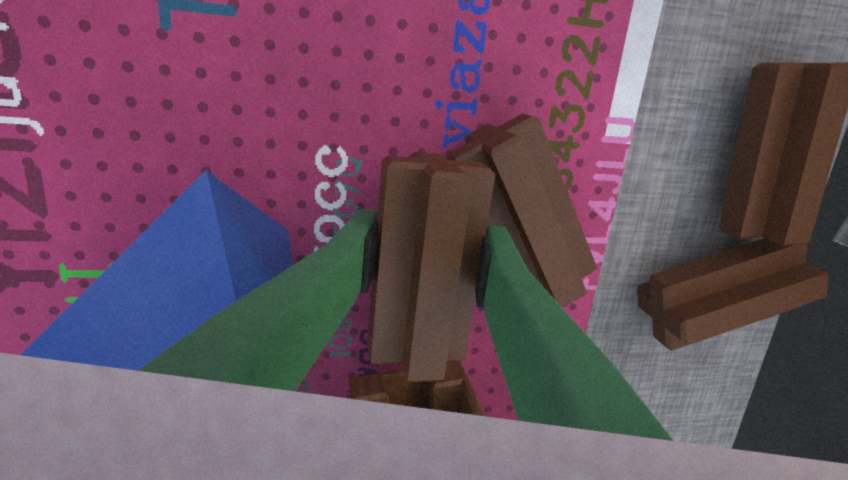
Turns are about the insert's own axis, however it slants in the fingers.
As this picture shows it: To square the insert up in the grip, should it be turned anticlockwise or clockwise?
Clockwise
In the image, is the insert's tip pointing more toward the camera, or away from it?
Away
